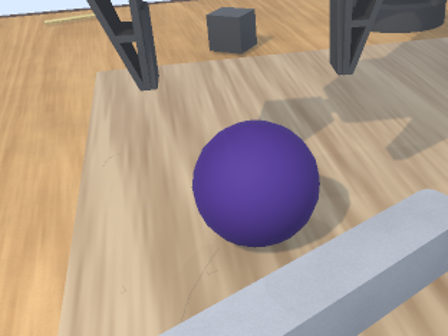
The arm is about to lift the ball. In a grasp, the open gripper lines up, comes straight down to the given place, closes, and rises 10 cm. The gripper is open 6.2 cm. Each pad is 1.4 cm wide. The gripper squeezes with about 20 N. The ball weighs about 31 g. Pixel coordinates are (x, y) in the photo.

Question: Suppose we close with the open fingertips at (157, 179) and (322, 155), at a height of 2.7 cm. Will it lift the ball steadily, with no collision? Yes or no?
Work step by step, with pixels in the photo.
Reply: Way in: clear.
The fingers overlap it by 1.9 cm from their tips.
Width at the pads: 4.4 cm
Once gripped, the pads press on it about 10° from head-on.
Weight: about 31 g
Center of mass: (256, 183), 0.7 cm horizontally from the middle of where it's gripped
The pads can hold that.
Answer: Yes
